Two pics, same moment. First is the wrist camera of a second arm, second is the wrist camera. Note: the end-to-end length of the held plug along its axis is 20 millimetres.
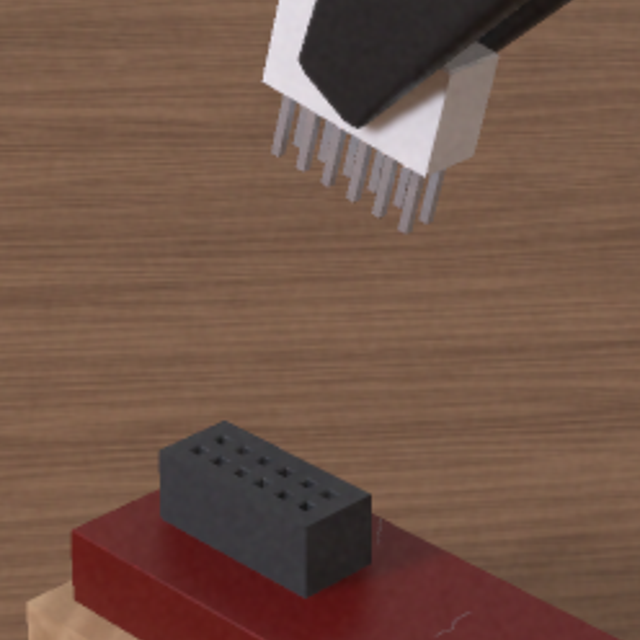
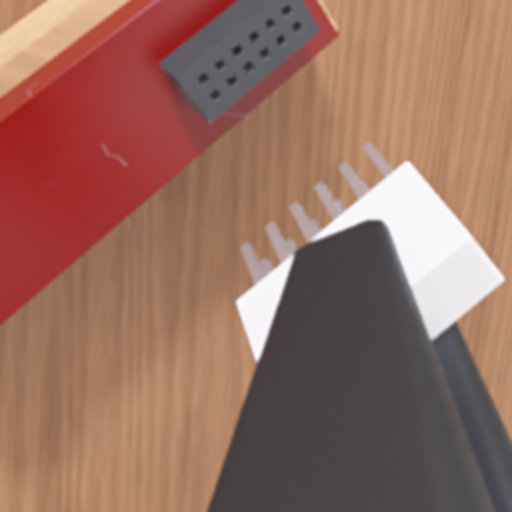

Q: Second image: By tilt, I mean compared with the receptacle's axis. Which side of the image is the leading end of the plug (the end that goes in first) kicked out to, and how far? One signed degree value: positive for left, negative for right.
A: -8.7°

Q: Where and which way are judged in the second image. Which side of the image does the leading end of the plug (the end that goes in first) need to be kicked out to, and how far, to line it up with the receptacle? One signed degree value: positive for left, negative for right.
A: 8.7°

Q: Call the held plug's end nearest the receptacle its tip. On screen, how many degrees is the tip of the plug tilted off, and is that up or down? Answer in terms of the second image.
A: 9.6°, up

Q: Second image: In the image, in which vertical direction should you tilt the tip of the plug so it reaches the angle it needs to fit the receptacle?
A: Down

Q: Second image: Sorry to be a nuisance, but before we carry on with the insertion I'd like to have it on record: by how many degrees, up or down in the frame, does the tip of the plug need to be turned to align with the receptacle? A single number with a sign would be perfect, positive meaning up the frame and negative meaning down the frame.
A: -9.6°

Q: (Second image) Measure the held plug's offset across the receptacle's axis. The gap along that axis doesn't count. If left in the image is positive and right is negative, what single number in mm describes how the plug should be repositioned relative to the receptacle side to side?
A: -9 mm

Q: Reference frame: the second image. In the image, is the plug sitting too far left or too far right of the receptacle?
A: Left

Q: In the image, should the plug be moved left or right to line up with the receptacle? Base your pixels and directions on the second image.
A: Right

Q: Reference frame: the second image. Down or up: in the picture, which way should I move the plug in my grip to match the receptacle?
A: up

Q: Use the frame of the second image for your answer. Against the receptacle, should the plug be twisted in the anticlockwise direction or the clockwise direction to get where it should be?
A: clockwise

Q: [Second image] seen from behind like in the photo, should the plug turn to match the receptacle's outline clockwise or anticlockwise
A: clockwise
